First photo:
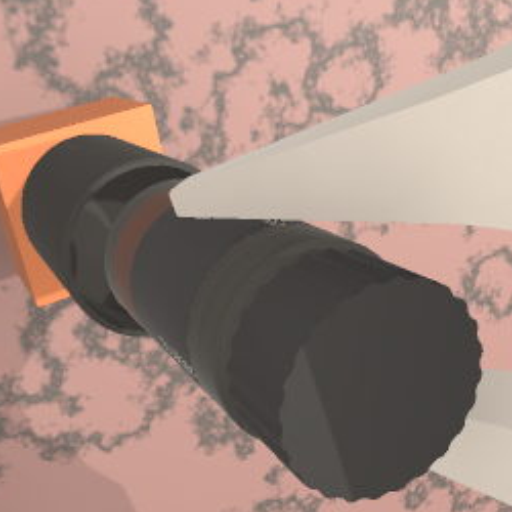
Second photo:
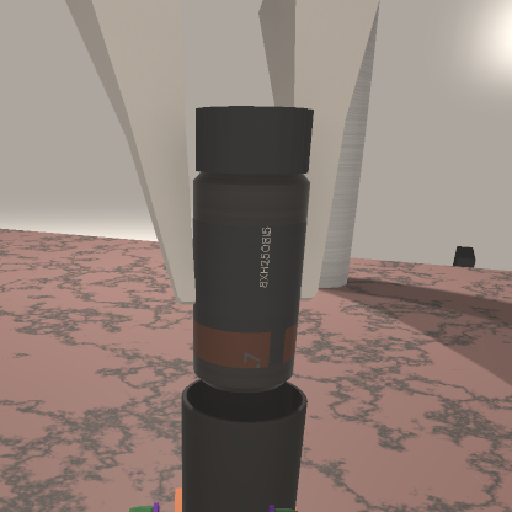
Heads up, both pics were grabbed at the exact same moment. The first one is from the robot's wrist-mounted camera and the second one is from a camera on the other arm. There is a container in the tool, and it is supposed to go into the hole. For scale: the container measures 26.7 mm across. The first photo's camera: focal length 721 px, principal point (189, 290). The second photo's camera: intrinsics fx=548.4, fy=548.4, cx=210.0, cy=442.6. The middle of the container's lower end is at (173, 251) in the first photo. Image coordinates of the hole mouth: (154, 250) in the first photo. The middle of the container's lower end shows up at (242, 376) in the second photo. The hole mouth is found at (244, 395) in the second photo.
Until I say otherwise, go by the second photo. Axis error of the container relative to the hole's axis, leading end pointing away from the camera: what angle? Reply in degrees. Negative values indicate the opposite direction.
0
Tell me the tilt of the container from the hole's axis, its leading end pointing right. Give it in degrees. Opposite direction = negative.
0
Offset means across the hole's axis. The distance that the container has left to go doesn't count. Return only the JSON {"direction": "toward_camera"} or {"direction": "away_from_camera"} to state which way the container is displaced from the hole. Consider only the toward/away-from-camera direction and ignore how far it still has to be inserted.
{"direction": "away_from_camera"}
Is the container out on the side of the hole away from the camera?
Yes
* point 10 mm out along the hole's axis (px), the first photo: (173, 265)
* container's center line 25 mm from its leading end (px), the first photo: (234, 292)
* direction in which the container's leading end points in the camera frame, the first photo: [-0.38, -0.29, 0.88]
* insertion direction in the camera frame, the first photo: [-0.38, -0.29, 0.88]
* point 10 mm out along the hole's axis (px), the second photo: (245, 360)
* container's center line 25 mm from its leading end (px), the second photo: (246, 281)
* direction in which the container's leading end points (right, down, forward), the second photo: [-0.01, 0.88, 0.48]
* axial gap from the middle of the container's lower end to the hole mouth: 4.7 mm
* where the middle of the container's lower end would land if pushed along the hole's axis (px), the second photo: (242, 392)
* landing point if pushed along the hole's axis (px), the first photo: (164, 245)
